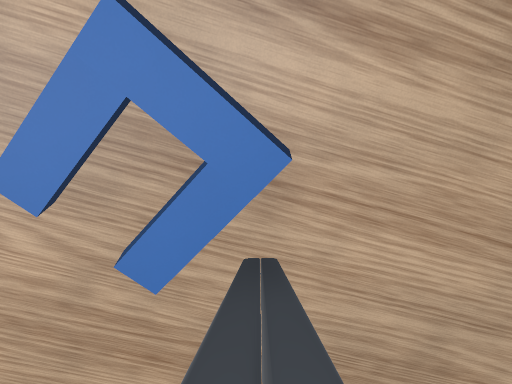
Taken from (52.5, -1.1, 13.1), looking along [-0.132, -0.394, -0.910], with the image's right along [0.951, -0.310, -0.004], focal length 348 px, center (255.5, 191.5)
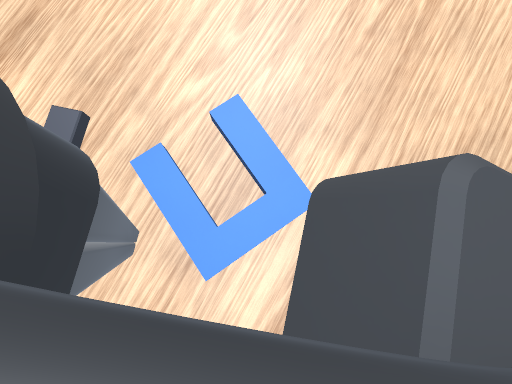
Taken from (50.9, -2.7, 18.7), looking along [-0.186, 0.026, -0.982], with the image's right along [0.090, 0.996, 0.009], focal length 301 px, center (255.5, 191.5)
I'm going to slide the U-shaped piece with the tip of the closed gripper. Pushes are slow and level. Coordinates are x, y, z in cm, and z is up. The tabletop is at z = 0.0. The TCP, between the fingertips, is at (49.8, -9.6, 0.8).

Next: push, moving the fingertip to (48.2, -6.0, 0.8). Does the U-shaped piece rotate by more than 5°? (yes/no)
no
